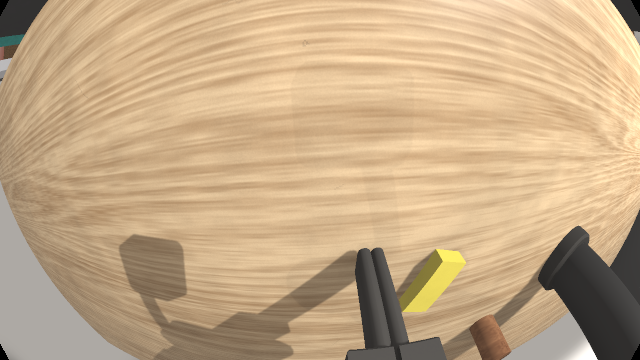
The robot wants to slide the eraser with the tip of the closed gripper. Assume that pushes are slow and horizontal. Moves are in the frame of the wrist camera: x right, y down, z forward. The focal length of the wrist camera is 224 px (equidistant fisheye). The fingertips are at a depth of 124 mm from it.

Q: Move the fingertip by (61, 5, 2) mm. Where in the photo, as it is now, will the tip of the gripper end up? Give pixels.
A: (452, 257)

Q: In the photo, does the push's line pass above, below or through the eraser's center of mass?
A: Above it

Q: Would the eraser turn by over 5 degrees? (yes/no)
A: yes
